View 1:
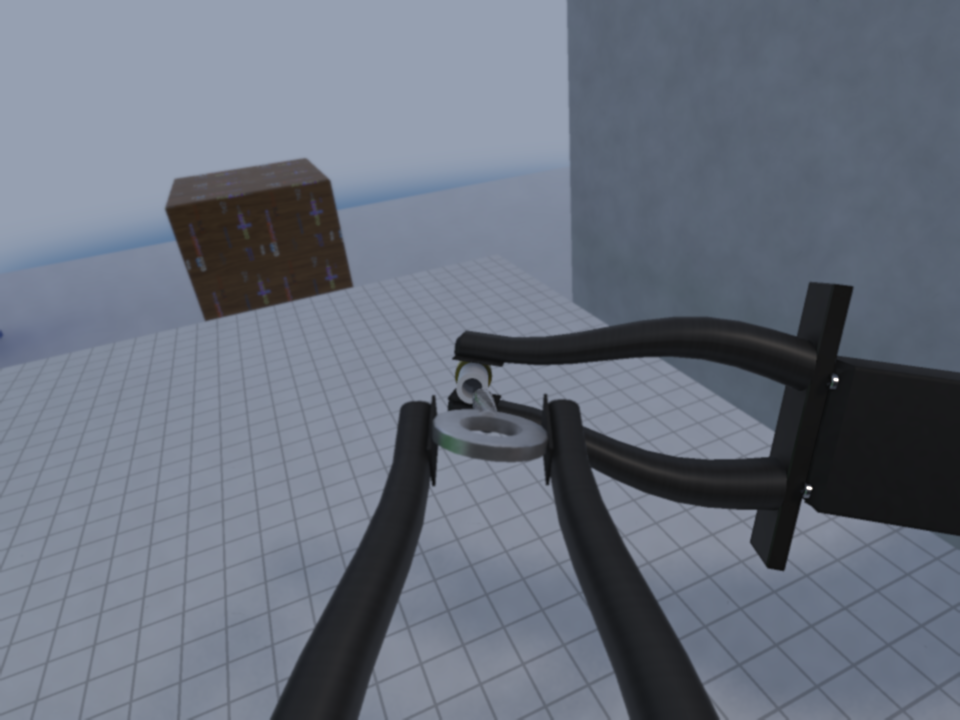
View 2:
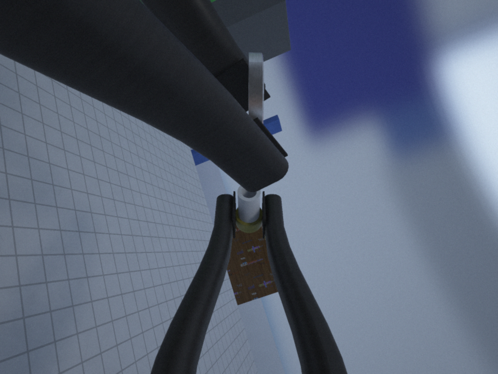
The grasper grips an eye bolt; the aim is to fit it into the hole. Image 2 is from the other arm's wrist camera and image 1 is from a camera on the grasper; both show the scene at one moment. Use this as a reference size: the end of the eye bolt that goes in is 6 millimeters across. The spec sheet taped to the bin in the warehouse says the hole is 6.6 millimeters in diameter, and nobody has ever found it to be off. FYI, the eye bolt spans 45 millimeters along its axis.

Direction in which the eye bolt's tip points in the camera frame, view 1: [-0.05, -0.18, 0.98]
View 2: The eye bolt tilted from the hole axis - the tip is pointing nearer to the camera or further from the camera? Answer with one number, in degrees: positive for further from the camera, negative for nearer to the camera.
+3
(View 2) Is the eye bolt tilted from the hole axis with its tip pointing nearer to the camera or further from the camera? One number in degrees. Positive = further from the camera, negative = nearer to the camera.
+3
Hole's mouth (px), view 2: (248, 191)
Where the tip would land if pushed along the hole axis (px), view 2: (252, 197)
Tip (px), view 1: (482, 398)
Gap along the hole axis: 16.3 mm
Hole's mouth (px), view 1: (472, 388)
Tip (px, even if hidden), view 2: (252, 172)
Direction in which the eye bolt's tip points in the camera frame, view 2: [-0.01, 0.56, 0.83]
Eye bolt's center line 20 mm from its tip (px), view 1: (486, 418)
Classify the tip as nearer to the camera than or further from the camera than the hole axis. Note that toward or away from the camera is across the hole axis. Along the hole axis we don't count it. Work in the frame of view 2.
Nearer
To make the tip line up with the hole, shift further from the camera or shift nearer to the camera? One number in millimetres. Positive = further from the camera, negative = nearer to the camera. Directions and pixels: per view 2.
+3.2
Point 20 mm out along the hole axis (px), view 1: (470, 405)
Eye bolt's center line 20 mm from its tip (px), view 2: (254, 134)
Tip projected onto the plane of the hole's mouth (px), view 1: (483, 385)
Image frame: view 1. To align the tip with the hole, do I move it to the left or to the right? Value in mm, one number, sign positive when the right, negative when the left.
-3.4
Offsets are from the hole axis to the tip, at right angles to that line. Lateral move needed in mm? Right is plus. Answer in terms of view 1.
-3.4 mm
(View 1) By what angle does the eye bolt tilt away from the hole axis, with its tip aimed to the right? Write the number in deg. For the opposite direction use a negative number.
-3
